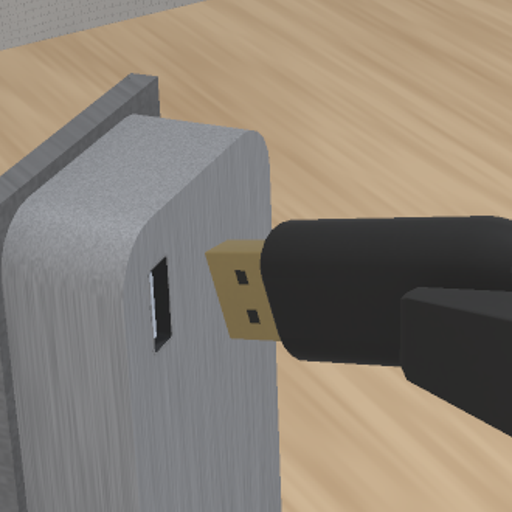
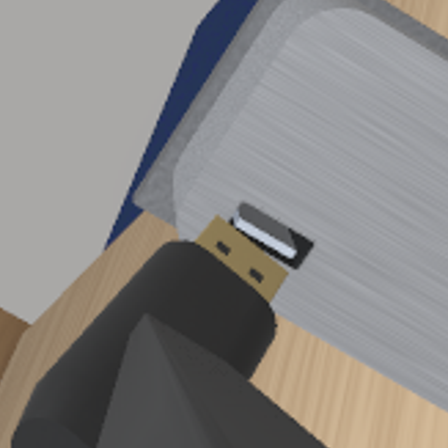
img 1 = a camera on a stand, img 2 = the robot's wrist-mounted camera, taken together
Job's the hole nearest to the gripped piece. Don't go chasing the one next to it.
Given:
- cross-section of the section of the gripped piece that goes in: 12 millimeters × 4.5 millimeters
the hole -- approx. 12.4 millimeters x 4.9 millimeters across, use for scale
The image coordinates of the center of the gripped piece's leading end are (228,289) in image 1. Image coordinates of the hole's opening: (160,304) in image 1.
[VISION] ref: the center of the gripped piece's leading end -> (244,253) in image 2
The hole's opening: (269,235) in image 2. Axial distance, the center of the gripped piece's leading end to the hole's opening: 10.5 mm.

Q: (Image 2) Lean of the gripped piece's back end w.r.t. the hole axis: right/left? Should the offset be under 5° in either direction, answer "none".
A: left
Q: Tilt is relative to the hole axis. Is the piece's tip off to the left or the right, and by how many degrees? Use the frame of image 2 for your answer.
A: The right, 25°
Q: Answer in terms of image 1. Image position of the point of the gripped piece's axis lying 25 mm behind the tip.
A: (376,292)
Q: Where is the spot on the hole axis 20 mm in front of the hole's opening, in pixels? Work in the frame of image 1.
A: (302,332)
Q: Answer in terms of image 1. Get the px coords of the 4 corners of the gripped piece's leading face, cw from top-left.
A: (203,252), (227,238), (253,325), (229,339)
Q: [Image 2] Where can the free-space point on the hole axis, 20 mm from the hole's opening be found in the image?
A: (289,296)
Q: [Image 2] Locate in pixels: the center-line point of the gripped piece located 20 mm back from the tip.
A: (189,328)
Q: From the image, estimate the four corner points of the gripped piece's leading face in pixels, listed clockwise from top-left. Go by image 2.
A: (217,213), (289,272), (271,294), (200,235)
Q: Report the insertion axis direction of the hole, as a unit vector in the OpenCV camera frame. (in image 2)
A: [0.00, -0.19, 0.98]
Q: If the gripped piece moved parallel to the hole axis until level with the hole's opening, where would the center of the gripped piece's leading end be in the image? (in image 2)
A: (236,224)
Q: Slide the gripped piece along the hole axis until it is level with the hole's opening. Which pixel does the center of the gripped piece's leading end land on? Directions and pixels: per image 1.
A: (154,275)
